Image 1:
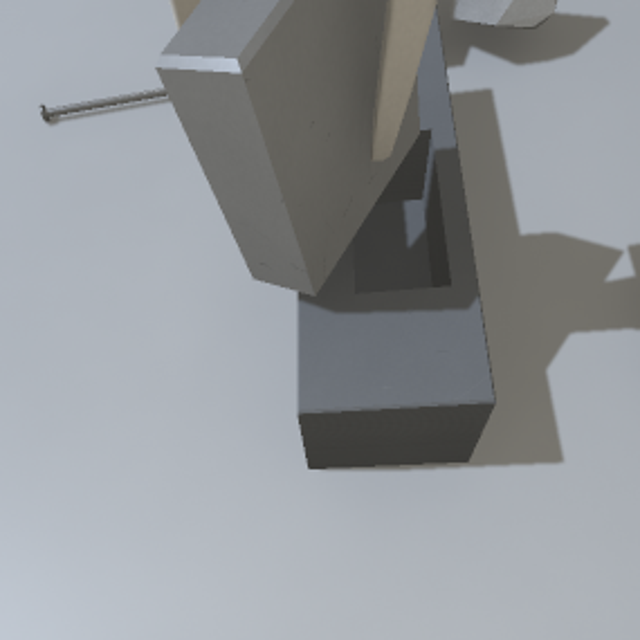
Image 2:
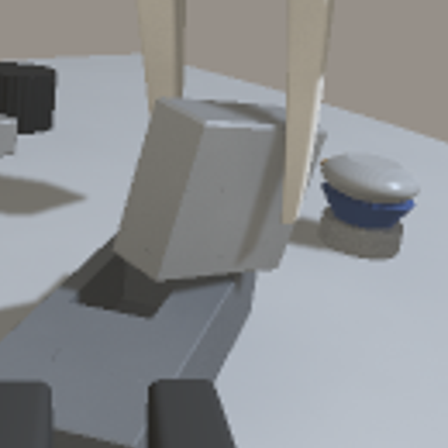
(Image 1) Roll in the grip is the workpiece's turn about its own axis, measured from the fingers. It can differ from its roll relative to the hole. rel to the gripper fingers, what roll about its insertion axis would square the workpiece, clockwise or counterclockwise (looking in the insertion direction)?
counterclockwise

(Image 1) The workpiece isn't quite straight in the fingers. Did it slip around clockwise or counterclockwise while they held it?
It slipped around clockwise, 32 degrees.

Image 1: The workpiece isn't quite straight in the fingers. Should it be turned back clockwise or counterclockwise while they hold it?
It should be turned back counterclockwise, 32 degrees.

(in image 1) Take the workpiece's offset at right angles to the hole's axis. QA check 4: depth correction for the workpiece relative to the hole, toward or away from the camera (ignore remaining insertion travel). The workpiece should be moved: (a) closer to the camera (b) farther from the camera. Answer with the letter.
b

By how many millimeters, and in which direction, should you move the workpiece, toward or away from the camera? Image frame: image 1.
6.4 mm away from the camera

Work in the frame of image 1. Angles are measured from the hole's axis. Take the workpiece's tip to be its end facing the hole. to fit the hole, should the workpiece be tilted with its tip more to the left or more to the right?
left

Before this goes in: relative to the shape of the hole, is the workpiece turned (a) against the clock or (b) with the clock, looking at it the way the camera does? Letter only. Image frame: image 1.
b

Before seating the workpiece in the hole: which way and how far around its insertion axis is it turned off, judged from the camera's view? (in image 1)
clockwise 32°

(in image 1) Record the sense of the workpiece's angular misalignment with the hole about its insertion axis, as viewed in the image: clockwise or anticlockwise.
clockwise

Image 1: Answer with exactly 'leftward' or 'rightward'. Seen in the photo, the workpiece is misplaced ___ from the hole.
leftward

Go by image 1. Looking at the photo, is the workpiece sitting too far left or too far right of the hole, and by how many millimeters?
Too far left, 12.4 mm

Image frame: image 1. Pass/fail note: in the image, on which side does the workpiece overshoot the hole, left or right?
Left
